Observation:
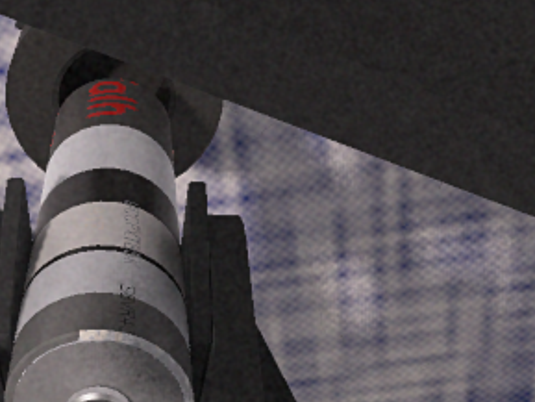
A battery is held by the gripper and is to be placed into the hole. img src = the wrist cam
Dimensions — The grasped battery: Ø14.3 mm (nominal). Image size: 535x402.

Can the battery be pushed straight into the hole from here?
Yes. It's lined up and straight, so slide it straight in.
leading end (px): (112, 132)
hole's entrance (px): (113, 101)
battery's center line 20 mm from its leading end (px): (108, 212)
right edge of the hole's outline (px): (169, 103)
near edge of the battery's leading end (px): (114, 77)
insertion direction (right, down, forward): [0.03, -0.51, 0.86]
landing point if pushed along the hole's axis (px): (113, 101)
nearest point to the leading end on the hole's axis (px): (112, 132)
